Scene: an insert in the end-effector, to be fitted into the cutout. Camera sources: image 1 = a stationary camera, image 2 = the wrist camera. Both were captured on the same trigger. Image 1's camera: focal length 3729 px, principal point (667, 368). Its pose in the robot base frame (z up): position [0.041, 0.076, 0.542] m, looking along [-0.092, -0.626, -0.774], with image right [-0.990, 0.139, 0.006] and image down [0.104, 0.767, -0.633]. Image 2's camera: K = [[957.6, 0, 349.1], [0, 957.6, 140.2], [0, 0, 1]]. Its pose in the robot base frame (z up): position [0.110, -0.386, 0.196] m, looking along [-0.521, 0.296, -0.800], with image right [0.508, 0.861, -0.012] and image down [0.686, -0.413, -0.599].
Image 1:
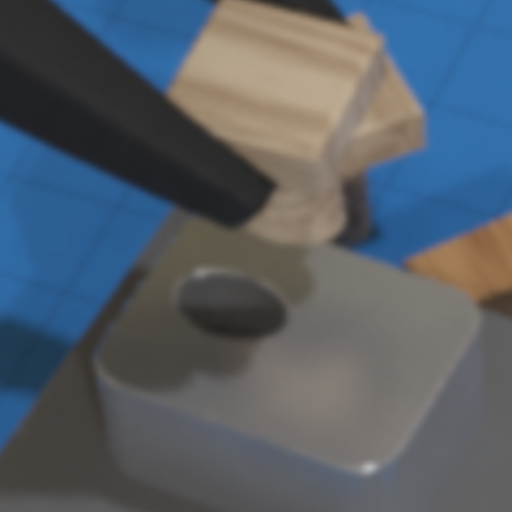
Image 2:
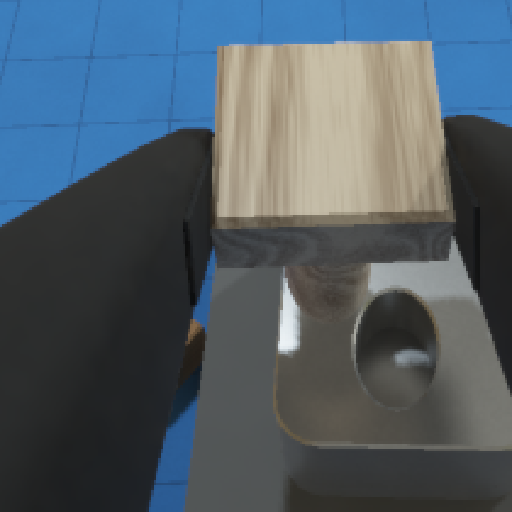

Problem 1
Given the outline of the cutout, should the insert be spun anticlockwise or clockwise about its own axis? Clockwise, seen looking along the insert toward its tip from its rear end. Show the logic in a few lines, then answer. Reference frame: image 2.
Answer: Across its tip, its midline runs from (284, 264) to (370, 261)
Matched to the cutout, that would run from (284, 261) to (370, 264)
So it's rolled about 5° anticlockwise
=> clockwise
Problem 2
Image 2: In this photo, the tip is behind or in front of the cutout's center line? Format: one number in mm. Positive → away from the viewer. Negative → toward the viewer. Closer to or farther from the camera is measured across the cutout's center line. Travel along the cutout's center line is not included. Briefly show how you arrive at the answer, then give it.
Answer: Image 2: tip at (327, 263), cutout at (396, 345)
Image 1: tip at (287, 211), cutout at (230, 304)
Let g be the gap along the axis, d the offset away from image 2's camera, and s the offset to the right in image 2
s ≈ -11.0 mm
In image 2 it looks 11.8 mm out along the axis: 0.42 g + 0.9 d + 0.07 s = 11.8
In image 1 it looks 14.5 mm out along the axis: 0.65 g - 0.41 d - 0.64 s = 14.5
Solving: g = 15.7 mm, d = 6.7 mm
=> 6.7
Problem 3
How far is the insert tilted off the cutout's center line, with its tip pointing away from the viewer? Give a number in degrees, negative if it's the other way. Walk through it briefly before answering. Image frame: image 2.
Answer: Tip at (327, 263)
30 mm back along its center line: (328, 149)
If it were straight, that would be at (320, 149)
The difference has a component of 0.0 px away from the viewer
At about 6.16 px/mm, that's 0.0 / 6.16 = 0.0 mm
Its rear end leans asin(0.0 / 30) = 0° that way
=> 0
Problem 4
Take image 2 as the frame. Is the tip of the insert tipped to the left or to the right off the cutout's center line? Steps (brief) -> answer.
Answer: Tip at (327, 263)
30 mm back along its center line: (328, 149)
If it were straight, that would be at (320, 149)
The difference has a component of 8.2 px to the right
At about 7.64 px/mm, that's 8.2 / 7.64 = 1.1 mm
Its rear end leans asin(1.1 / 30) = 2° that way, so its tip points to the left
=> left
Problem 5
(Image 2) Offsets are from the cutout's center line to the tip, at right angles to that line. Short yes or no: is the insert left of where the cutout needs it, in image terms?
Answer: Yes
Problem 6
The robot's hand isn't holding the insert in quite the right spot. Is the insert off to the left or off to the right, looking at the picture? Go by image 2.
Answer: It's off to the left.
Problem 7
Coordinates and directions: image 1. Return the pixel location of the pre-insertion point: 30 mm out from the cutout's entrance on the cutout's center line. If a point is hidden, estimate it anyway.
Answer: (215, 188)
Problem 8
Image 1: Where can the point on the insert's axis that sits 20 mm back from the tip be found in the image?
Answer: (276, 134)
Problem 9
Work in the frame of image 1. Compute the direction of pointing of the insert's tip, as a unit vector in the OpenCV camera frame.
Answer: [0.01, 0.61, 0.79]
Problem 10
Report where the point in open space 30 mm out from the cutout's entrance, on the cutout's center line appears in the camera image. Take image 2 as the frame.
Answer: (402, 253)
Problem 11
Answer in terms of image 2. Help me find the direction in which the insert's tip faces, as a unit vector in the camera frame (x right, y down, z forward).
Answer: [-0.02, 0.60, 0.80]
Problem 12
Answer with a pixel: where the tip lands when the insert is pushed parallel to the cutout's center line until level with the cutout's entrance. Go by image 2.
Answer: (330, 309)
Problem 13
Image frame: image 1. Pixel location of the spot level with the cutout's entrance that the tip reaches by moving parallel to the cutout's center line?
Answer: (293, 271)
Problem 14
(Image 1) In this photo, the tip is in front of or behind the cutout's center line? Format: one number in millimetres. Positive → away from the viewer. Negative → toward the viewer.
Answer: 5.8
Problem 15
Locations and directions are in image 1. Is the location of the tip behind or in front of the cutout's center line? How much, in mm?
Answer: 5.8 mm behind
